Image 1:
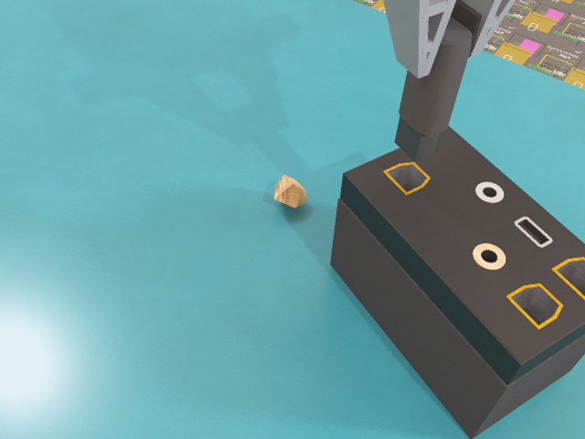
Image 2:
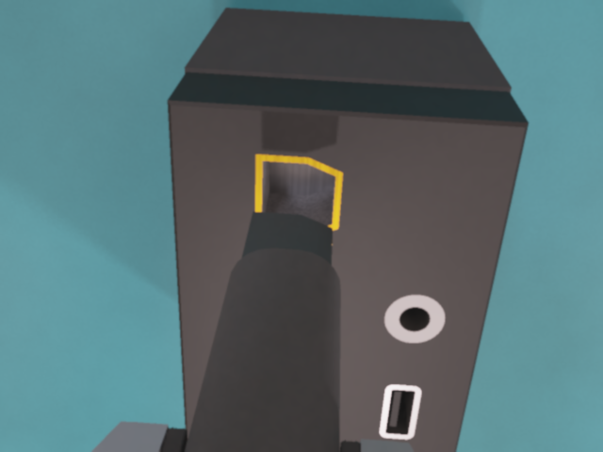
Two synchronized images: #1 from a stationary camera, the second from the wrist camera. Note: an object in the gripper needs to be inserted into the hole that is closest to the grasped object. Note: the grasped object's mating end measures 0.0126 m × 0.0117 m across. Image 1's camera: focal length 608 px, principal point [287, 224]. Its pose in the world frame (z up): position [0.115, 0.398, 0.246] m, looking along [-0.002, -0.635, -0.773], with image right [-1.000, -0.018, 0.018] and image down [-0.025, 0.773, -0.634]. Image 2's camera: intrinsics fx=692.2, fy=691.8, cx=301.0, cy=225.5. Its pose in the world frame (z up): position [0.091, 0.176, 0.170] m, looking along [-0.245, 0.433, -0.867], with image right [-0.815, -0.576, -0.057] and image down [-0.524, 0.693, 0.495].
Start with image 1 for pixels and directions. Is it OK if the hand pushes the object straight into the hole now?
Yes. It's lined up and straight, so push it straight in.

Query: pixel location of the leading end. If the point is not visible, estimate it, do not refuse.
[416, 147]

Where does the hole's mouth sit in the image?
[408, 176]

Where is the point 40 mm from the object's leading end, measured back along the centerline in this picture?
[437, 60]

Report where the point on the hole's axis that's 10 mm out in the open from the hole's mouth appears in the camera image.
[412, 159]

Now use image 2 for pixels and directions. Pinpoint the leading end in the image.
[291, 250]

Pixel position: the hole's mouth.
[297, 198]

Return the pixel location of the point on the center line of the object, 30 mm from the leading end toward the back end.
[273, 391]

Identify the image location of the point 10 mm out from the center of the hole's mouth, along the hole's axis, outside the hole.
[294, 227]

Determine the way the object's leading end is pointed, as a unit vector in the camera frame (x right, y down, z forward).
[0.05, -0.50, 0.87]

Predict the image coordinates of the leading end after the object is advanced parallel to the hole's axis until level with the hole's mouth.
[298, 199]

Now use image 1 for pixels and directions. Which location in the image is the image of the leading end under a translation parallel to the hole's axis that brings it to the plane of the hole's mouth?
[408, 176]
